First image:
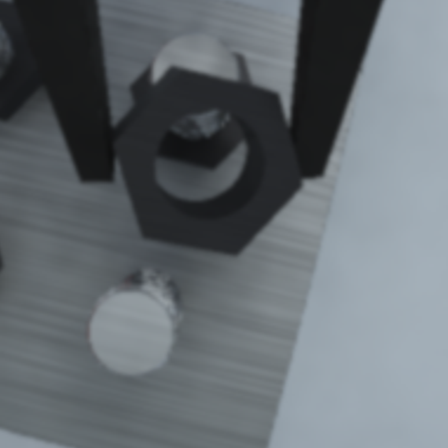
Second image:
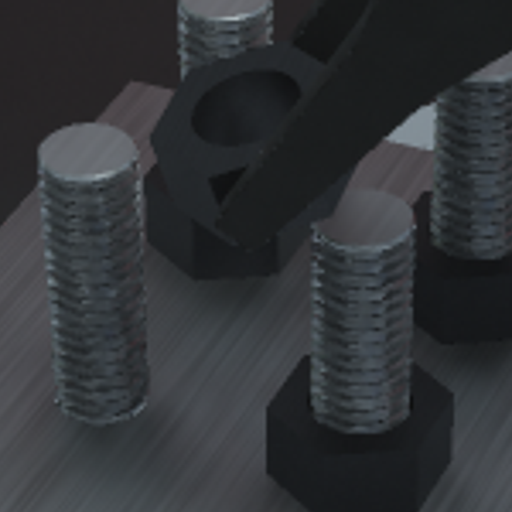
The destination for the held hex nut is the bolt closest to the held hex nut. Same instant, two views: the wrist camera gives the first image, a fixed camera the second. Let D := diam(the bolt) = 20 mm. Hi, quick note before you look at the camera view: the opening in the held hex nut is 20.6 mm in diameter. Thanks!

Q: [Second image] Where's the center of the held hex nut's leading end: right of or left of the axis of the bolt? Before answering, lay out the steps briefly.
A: Leading end at (270,177), bolt at (363,216)
Gap along the axis ≈ 7.1 mm
Pushed straight on, it lands at (271,209)
Its miss has a component of 92.2 px left
Scale that way ≈ 5.4 px/mm
Offset = 92.2 / 5.4 = 17.1 mm
Answer: Left
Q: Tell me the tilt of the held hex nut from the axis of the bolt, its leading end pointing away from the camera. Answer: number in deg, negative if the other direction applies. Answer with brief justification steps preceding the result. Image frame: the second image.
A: Leading end at (270,177)
10 mm back along its center line: (256,136)
If it were straight, that would be at (270,131)
The difference has a component of 3.5 px towards the camera
At about 3.04 px/mm, that's 3.5 / 3.04 = 1.2 mm
Its rear end leans asin(1.2 / 10) = 7° that way, so its leading end points away from the camera
Answer: 7
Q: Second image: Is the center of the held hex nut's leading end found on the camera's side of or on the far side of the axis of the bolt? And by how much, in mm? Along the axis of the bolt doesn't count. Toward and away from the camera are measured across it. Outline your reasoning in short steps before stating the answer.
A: Leading end at (270,177), bolt at (363,216)
Gap along the axis ≈ 7.1 mm
Pushed straight on, it lands at (271,209)
Its miss has a component of 7.3 px away from the camera
Scale that way ≈ 3.08 px/mm
Offset = 7.3 / 3.08 = 2.4 mm
Answer: Far side, 2.4 mm
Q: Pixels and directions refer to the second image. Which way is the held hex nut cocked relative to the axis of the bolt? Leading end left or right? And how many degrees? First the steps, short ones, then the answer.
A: Leading end at (270,177)
10 mm back along its center line: (256,136)
If it were straight, that would be at (270,131)
The difference has a component of 13.9 px left
At about 5.5 px/mm, that's 13.9 / 5.5 = 2.5 mm
Its rear end leans asin(2.5 / 10) = 14° that way, so its leading end points right
Answer: Right, 14°
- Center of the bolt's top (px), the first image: (194,74)
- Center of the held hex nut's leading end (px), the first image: (196,151)
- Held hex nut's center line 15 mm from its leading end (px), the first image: (208,163)
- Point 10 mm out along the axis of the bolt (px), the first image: (194,65)
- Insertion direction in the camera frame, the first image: [-0.04, -0.06, 1.00]
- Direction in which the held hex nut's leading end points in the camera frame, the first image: [-0.20, -0.28, 0.94]
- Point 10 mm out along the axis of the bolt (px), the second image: (364,171)
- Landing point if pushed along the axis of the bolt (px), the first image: (196,153)
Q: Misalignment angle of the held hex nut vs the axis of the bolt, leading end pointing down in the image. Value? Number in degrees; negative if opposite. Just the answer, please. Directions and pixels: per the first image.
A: -13
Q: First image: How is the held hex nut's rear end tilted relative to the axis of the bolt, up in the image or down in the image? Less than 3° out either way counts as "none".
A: Down
